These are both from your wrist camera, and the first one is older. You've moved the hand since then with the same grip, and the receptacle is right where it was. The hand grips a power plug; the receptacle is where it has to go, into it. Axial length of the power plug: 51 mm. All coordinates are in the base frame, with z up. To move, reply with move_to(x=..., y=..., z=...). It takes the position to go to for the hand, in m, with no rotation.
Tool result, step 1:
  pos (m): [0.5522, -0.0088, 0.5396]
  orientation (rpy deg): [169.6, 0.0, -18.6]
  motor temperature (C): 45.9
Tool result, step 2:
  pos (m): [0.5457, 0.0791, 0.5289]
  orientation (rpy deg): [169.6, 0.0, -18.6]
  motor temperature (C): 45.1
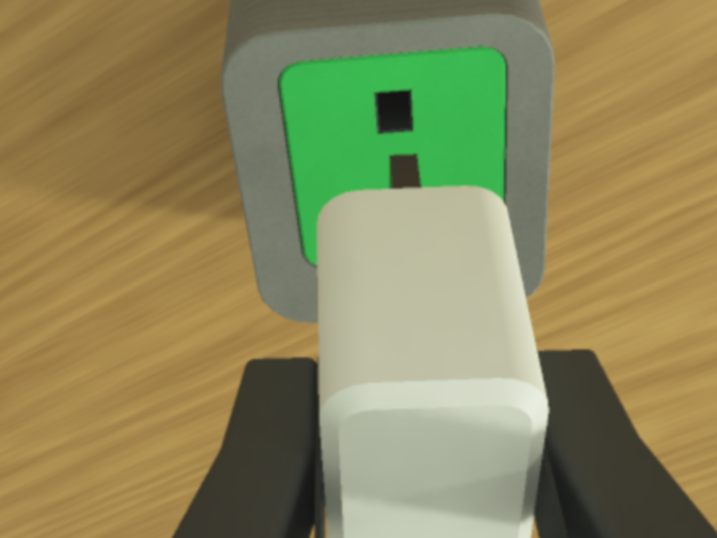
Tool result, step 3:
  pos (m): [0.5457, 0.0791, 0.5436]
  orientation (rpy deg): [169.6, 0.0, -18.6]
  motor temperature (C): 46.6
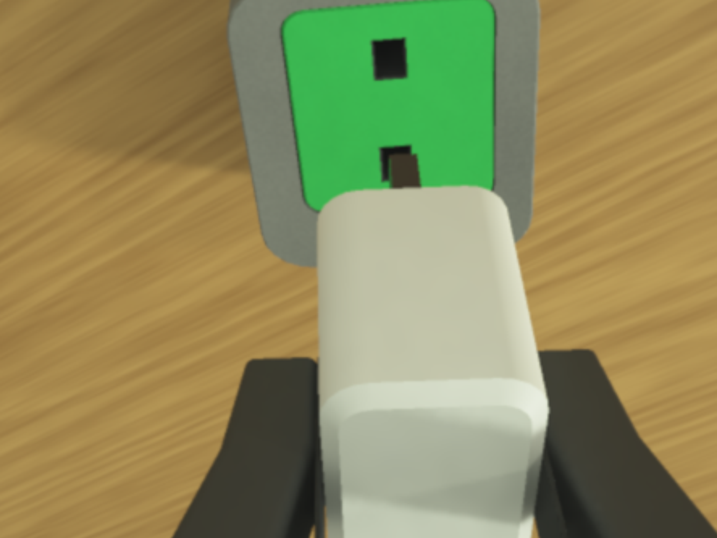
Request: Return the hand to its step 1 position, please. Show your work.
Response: Now at [0.5457, 0.0791, 0.5436]
Move by [0.0065, -0.0879, -0.0040]
x: 0.5457 + 0.0065 = 0.5522
y: 0.0791 - 0.0879 = -0.0088
z: 0.5436 - 0.0040 = 0.5396
=> move_to(x=0.5522, y=-0.0088, z=0.5396)
